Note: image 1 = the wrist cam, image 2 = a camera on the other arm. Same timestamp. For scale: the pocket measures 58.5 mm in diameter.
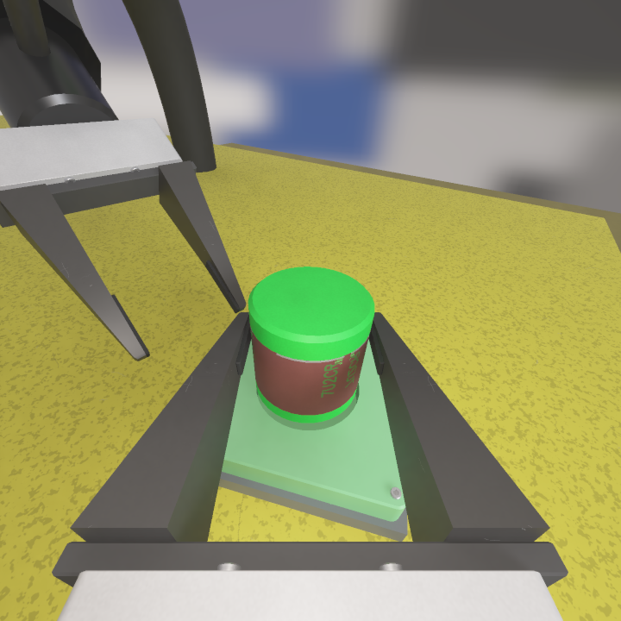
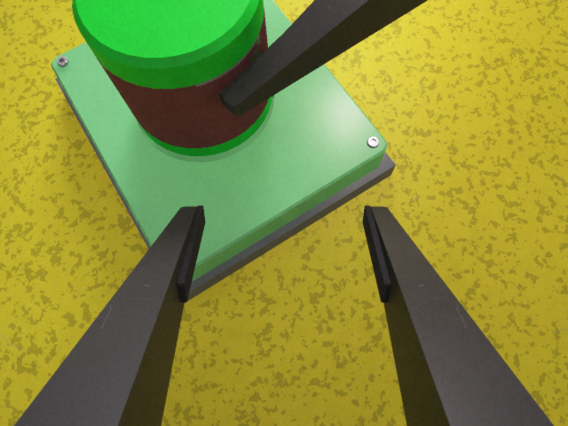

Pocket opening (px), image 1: (308, 383)
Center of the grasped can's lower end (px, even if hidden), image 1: (306, 380)
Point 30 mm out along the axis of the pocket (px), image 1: (310, 345)
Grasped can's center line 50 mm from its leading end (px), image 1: (311, 310)
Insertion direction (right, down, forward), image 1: [-0.04, 0.78, 0.63]
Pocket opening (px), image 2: (204, 98)
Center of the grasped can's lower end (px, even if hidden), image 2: (204, 96)
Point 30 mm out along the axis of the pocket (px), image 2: (187, 51)
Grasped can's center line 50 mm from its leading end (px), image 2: (172, 4)
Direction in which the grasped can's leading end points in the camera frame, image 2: [0.04, 0.33, 0.94]
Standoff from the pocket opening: 2.6 mm
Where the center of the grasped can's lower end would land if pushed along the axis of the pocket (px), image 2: (205, 100)
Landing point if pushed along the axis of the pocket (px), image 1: (306, 383)
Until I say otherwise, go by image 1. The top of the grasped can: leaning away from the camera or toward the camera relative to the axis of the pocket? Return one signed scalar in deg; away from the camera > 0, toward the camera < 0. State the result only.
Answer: 0.0
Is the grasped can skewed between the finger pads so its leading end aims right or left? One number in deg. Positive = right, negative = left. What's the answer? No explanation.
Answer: -2.8
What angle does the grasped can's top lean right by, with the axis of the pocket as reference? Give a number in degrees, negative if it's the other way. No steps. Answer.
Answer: +0.3
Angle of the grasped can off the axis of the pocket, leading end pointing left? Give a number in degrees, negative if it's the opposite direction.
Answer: +0.3
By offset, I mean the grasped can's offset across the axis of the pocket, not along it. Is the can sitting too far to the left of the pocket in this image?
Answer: Yes
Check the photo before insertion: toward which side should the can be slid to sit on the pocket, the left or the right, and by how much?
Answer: The right, 1.0 mm
